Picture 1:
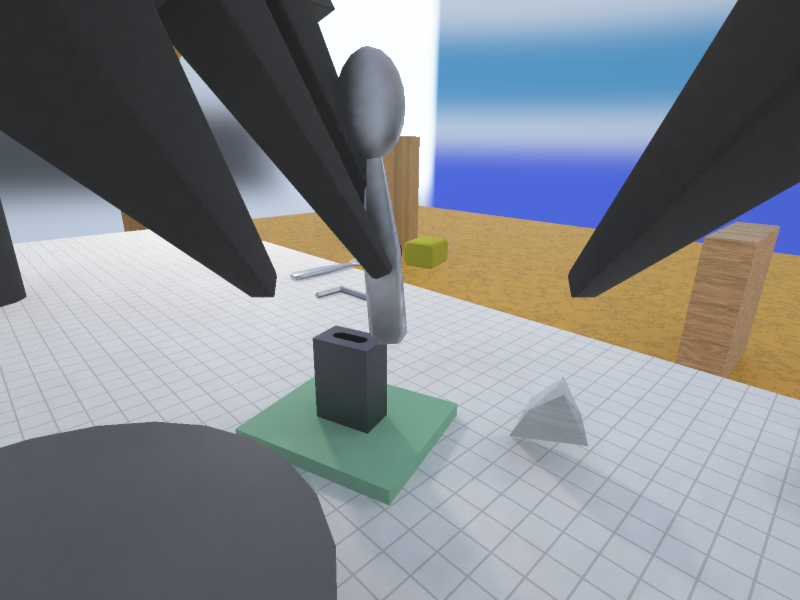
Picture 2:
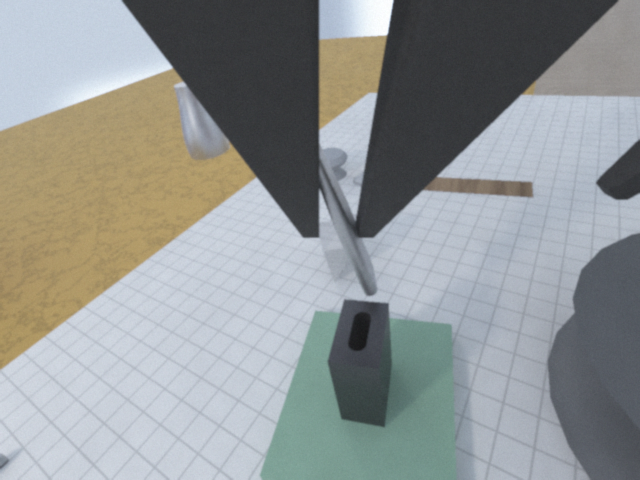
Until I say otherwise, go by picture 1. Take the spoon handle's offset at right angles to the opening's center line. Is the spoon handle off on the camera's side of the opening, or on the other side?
the camera's side
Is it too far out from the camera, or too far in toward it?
Too far in toward the camera, 11.4 mm.
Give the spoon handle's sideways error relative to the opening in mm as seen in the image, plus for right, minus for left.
+16.0 mm
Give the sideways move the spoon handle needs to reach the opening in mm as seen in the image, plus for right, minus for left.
-16.0 mm
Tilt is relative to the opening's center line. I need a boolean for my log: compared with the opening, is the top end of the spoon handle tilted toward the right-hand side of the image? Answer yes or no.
no
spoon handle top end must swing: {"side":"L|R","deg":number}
{"side":"R","deg":4}
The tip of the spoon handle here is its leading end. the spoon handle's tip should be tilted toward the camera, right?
no
